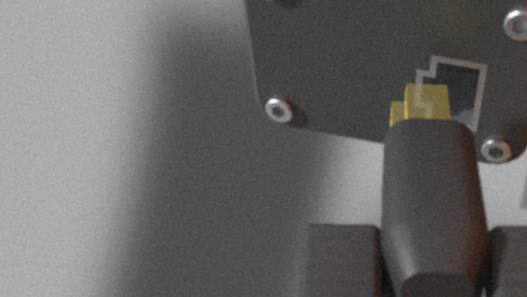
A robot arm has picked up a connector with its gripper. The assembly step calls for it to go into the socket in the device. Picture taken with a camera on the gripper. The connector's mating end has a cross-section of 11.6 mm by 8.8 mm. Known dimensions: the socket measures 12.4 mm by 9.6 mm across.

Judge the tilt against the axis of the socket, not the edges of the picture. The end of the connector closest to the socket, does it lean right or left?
It leans left.
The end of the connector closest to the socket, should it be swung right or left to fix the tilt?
It should be swung right.
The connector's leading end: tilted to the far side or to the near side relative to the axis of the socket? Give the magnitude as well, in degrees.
13° to the far side
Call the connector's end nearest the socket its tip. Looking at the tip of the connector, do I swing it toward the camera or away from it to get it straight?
Toward
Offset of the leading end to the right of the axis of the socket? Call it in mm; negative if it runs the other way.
-4
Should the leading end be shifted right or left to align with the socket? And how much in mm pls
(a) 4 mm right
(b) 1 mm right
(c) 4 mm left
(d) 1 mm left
a
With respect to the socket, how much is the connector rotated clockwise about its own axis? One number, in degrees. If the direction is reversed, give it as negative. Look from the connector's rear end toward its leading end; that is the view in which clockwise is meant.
-1
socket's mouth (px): [454, 94]
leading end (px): [423, 115]
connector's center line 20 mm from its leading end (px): [428, 183]
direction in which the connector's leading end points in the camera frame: [0.03, -0.65, 0.76]
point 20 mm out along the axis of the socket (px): [431, 173]
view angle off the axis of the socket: 39°
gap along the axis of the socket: 8 mm
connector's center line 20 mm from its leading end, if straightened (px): [396, 199]
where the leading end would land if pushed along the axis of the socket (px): [433, 85]
